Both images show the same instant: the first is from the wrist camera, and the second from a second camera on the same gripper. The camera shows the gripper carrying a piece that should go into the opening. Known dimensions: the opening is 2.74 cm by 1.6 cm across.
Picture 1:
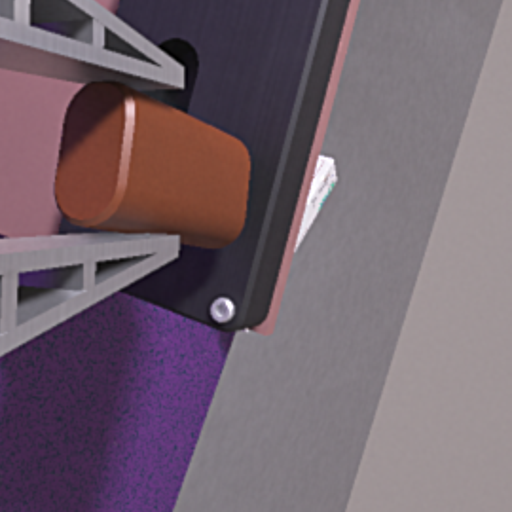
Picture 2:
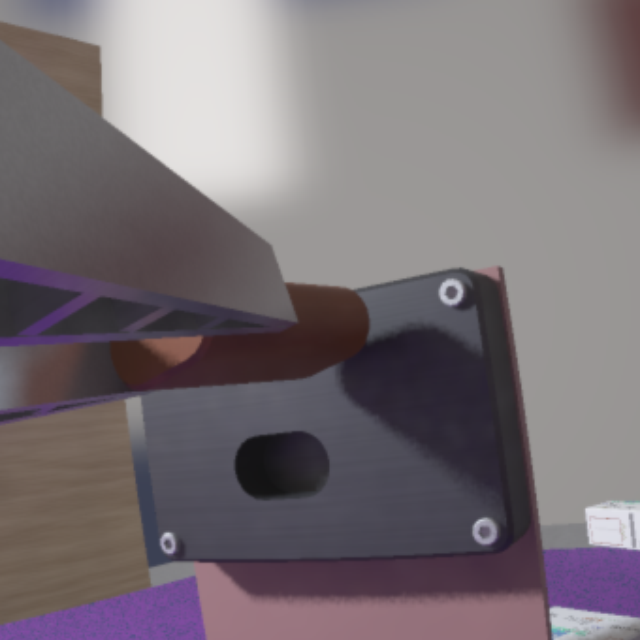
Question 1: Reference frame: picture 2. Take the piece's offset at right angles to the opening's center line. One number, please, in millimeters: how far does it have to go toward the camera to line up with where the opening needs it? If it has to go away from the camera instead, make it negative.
-21 mm
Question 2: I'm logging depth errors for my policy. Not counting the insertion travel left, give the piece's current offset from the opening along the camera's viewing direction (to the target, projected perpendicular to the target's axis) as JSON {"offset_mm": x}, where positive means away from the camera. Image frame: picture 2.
{"offset_mm": -21}
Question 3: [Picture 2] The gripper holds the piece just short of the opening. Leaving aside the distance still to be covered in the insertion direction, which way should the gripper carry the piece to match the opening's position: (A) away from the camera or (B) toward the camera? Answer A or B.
A
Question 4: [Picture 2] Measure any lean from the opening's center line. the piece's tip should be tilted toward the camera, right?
no
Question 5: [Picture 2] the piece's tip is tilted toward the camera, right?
yes
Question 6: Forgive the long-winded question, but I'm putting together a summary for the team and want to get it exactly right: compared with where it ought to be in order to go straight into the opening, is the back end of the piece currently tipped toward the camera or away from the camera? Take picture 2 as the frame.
Away
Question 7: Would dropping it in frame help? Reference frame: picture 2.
Yes
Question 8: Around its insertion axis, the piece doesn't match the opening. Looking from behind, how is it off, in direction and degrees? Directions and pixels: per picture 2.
Counter-clockwise by 13°
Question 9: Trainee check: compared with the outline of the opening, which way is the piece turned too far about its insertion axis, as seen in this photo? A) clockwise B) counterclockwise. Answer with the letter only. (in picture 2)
B
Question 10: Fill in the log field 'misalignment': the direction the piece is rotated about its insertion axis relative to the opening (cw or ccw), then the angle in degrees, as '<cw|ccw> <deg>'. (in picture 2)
ccw 13
